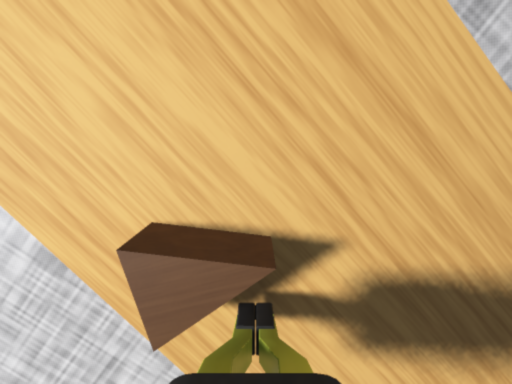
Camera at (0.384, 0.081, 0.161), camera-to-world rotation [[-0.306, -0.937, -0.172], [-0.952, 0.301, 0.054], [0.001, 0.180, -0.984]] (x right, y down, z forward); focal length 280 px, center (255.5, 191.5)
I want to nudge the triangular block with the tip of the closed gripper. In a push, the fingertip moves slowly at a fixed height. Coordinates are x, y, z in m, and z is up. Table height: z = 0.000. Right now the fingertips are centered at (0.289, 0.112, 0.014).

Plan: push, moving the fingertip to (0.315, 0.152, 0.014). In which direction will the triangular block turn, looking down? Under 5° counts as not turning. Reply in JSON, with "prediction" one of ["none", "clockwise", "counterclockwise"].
{"prediction": "clockwise"}

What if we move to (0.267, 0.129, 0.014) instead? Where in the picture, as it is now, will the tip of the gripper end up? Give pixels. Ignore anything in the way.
(239, 355)

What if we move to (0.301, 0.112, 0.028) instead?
(248, 311)

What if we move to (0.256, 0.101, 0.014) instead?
(289, 358)

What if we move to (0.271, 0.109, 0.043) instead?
(272, 381)

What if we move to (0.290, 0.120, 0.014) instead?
(241, 318)
